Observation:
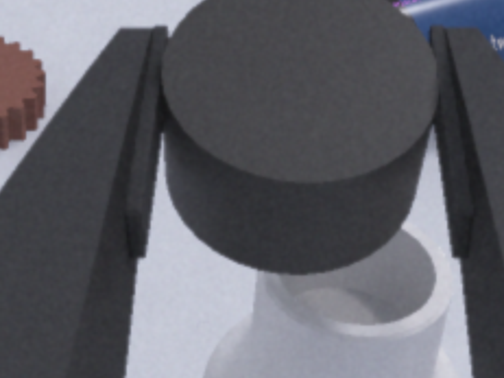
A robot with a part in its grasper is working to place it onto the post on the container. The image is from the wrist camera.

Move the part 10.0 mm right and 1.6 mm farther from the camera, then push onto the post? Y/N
No. Tilt the part's top 15° farther from the camera, pivoting on its leading end. Then make that move, and push it straight on.
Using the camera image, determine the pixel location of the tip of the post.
(356,266)
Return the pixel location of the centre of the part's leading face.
(291,167)
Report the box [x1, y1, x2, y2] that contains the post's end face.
[262, 205, 449, 335]
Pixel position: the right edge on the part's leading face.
(416,185)
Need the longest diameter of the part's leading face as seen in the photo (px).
252 px
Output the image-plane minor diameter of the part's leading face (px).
201 px
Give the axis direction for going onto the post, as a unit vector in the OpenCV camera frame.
[-0.10, 0.84, 0.54]
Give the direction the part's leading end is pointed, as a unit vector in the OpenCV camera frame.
[-0.07, 0.67, 0.74]
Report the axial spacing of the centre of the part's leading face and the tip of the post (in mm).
16.0 mm
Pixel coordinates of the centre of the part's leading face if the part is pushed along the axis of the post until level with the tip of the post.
(280,263)
